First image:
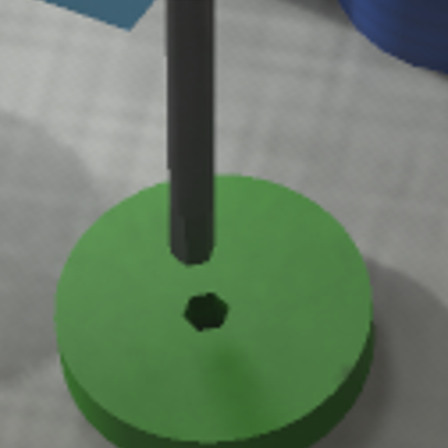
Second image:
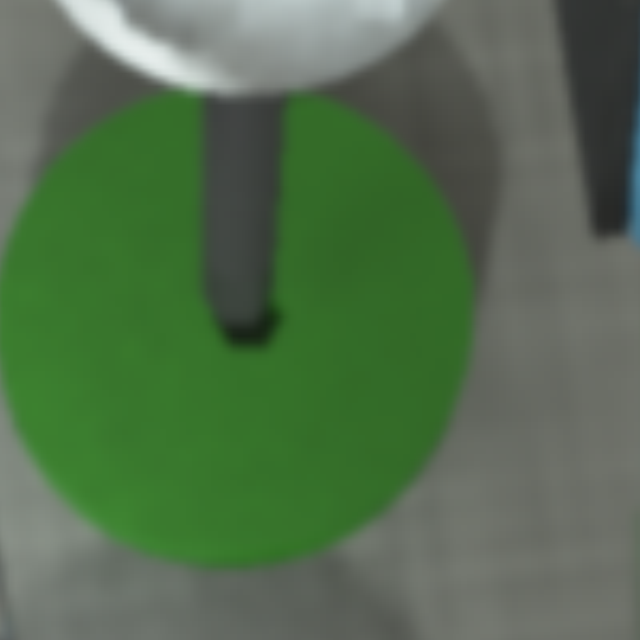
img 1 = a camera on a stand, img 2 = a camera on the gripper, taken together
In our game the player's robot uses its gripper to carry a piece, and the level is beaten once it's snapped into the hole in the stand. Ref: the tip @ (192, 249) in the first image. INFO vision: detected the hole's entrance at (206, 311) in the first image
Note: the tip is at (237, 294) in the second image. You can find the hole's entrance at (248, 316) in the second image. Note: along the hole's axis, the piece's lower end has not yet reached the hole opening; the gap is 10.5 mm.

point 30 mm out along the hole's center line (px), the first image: (186, 155)
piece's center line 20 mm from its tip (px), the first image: (191, 147)
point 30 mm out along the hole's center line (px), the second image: (255, 197)
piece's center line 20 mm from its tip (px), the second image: (241, 190)
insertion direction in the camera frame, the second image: [-0.11, 0.38, 0.92]
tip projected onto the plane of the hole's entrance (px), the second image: (235, 332)
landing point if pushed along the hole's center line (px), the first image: (199, 302)
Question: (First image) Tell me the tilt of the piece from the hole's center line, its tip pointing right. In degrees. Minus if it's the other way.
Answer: -3.5
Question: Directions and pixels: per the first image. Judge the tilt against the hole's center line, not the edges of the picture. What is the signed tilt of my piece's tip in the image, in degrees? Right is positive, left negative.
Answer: -3.5°
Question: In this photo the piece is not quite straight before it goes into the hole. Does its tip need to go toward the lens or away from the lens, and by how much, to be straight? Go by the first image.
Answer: Toward the lens, 1.6°
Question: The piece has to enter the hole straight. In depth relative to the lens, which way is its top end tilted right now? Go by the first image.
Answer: Toward the lens
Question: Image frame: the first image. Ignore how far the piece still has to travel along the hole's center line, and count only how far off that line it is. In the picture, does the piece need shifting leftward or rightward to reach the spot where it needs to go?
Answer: It needs shifting rightward.
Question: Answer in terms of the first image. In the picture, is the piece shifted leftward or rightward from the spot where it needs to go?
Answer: It's shifted leftward.
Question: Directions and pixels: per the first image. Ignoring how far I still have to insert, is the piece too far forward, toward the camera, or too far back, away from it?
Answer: It's too far back.
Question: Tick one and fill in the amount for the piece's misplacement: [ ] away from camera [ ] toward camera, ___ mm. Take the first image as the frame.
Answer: Away from camera, 1.2 mm
